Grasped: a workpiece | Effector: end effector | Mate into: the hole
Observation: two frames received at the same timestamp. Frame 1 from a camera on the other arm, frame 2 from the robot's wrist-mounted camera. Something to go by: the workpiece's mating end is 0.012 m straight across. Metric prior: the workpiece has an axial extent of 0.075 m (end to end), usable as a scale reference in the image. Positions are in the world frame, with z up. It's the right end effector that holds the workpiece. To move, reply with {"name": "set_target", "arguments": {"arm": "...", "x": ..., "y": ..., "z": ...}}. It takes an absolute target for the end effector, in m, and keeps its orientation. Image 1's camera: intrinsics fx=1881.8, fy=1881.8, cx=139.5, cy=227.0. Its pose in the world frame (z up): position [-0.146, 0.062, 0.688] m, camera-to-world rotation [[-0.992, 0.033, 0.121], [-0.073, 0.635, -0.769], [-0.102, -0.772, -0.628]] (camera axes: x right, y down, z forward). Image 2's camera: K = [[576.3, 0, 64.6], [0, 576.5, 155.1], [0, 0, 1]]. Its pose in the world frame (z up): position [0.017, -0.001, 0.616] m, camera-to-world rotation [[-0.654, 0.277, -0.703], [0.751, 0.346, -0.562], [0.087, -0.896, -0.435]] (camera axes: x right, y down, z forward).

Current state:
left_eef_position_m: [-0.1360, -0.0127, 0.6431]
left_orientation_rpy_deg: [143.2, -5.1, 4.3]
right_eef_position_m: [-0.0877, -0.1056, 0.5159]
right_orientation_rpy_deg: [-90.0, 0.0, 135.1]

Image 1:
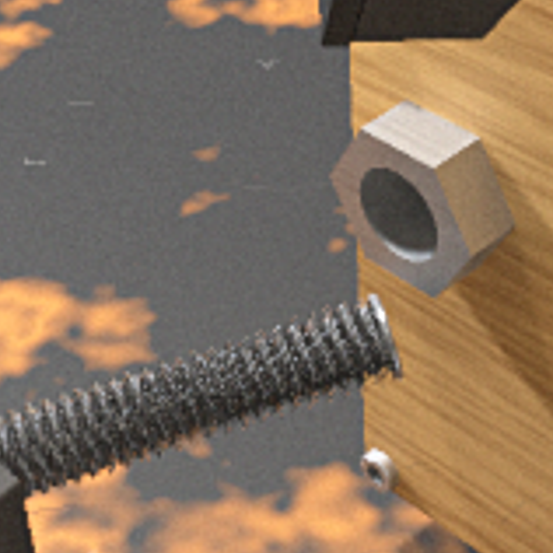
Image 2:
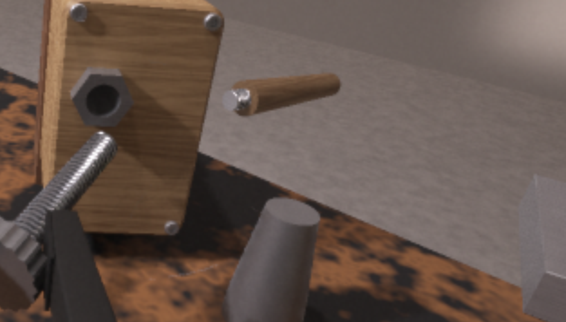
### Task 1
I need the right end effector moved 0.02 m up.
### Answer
{"name": "set_target", "arguments": {"arm": "right", "x": -0.0877, "y": -0.1056, "z": 0.5359}}

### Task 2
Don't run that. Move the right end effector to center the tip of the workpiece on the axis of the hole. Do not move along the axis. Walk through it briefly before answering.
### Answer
Now at [-0.0877, -0.1056, 0.5159]
Move by [0.0013, -0.0013, 0.0163]
x: -0.0877 + 0.0013 = -0.0864
y: -0.1056 - 0.0013 = -0.1069
z: 0.5159 + 0.0163 = 0.5322
Final answer: {"name": "set_target", "arguments": {"arm": "right", "x": -0.0864, "y": -0.1069, "z": 0.5322}}

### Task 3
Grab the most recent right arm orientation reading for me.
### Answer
[-90.0, 0.0, 135.1]
